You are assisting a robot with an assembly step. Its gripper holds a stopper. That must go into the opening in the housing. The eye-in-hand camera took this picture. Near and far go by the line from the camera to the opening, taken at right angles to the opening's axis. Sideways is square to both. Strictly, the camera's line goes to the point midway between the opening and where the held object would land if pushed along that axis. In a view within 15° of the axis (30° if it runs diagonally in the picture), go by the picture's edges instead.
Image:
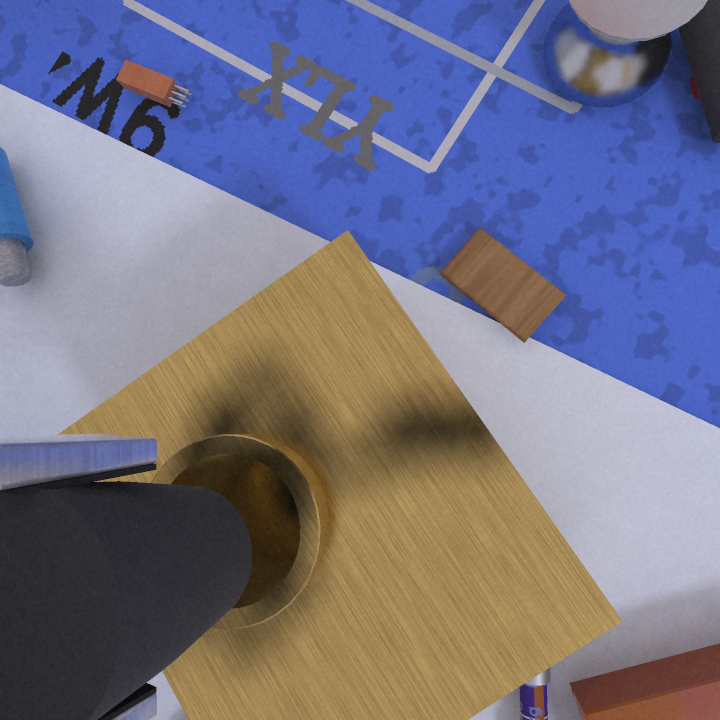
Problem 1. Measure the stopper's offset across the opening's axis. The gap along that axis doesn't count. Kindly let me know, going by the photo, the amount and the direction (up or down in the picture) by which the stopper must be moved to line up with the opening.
Up, 1.2 mm
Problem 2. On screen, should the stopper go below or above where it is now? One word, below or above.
above
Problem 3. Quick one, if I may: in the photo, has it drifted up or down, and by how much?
Down, 1.2 mm
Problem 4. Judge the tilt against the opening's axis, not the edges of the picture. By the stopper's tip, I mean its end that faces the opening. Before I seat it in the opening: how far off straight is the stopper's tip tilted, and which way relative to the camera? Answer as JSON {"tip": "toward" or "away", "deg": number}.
{"tip": "toward", "deg": 5.4}
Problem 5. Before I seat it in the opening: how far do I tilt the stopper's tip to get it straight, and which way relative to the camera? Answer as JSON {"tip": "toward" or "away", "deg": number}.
{"tip": "away", "deg": 5.4}
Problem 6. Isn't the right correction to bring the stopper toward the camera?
Yes
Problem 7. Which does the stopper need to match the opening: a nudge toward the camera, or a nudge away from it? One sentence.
It needs a nudge toward the camera.
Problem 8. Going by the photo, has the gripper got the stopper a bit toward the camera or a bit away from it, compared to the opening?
A bit away from the camera, 5.8 mm.
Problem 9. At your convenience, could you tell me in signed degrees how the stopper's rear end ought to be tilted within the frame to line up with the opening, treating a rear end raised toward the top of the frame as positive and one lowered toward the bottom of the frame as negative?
-4.1°
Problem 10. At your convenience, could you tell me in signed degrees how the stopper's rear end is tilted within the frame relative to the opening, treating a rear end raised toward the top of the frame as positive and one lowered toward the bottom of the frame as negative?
+4.1°
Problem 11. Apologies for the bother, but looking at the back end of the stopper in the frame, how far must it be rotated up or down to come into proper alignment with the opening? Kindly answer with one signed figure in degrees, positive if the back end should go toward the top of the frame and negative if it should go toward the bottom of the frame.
-4.1°
